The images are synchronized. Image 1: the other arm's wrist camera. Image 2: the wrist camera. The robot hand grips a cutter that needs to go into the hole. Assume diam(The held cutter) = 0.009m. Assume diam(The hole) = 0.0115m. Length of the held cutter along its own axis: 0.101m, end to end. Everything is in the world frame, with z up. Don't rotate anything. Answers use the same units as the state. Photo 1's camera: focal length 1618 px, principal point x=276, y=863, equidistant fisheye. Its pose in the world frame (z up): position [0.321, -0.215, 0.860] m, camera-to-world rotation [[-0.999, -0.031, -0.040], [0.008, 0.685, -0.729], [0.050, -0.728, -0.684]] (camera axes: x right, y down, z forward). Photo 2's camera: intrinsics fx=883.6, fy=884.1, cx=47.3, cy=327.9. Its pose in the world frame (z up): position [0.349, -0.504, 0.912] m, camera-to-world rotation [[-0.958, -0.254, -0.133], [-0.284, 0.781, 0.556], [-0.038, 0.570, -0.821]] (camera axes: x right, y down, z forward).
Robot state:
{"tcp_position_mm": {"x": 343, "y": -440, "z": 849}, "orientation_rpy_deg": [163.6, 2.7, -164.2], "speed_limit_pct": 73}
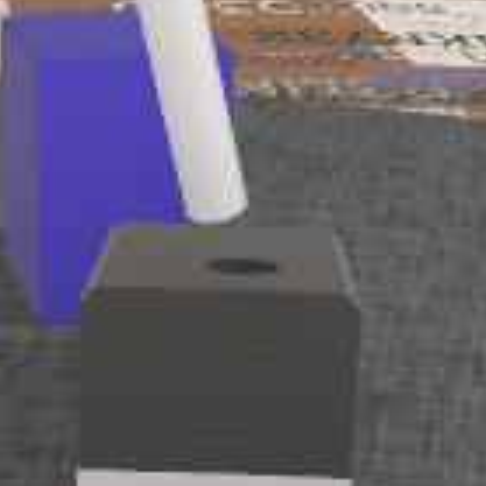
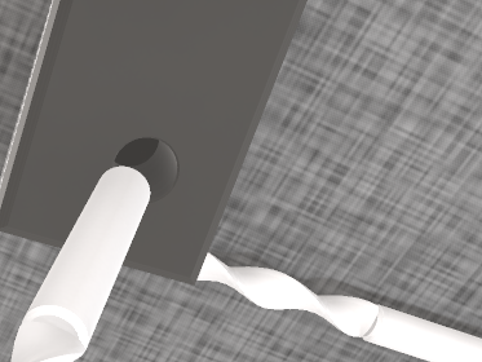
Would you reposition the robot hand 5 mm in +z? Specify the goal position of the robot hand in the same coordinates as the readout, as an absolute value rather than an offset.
{"x": 343, "y": -440, "z": 854}
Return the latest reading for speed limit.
73%
